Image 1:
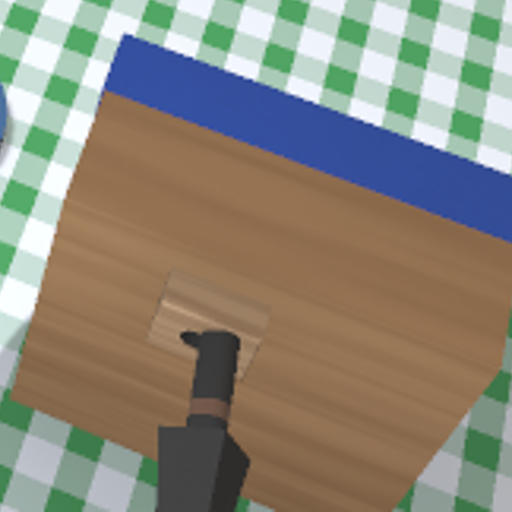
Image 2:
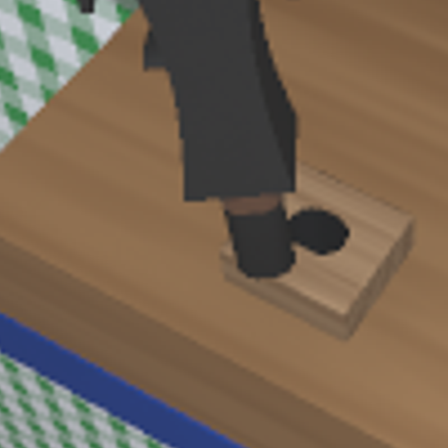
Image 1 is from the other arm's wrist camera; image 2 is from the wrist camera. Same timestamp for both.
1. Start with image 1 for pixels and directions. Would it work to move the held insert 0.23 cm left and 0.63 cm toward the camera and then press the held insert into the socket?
No. That move goes the wrong way. Swing the held insert's rear end 7° left and 3° toward the camera, pivoting on its tip. Turn it 32° clockwise, as seen from its rear end. Move the held insert 0.23 cm left and 0.63 cm away from the camera. Then slide it straight in.
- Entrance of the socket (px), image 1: (202, 343)
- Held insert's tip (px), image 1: (220, 336)
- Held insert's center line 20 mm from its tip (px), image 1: (200, 471)
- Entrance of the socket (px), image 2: (317, 230)
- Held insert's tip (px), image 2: (267, 262)
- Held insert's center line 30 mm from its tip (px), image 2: (217, 53)
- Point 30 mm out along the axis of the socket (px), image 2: (302, 46)
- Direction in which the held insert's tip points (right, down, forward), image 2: [0.03, 0.73, 0.68]
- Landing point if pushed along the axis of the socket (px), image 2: (267, 268)
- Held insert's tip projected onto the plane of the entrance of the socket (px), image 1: (222, 329)
